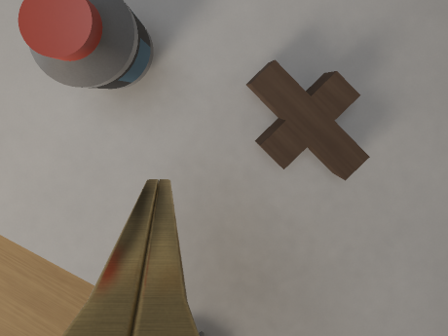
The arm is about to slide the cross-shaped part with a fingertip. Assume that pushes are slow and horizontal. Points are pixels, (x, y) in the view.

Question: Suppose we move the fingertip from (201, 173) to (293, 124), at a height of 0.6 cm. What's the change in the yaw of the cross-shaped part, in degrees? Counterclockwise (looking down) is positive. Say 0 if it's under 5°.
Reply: 0
